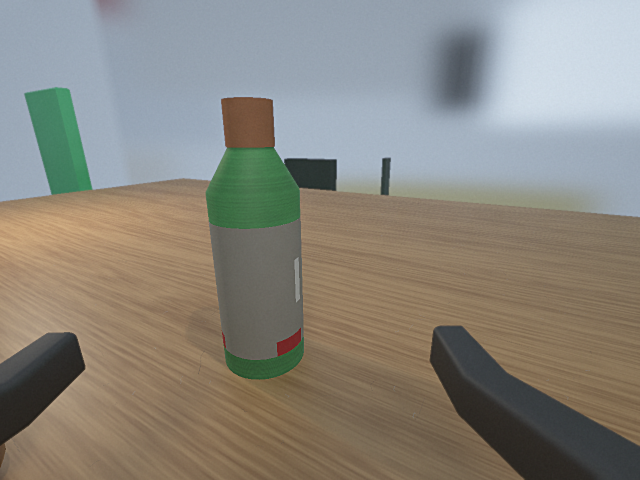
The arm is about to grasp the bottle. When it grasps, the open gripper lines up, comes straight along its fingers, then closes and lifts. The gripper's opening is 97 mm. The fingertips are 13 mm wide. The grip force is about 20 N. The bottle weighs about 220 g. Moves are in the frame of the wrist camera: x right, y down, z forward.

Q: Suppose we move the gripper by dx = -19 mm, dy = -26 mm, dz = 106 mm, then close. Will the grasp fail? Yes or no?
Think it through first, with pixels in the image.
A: Open fingertips: [181, 247] and [339, 245]
Their height above the table: 81 mm
Way in: clear.
The fingers overlap it by 22 mm from their tips.
Width at the pads: 52 mm
Once gripped, the pads press on it about 15° from head-on.
Weight: about 220 g
Center of mass: [258, 261]
The pads can hold that.
Answer: No
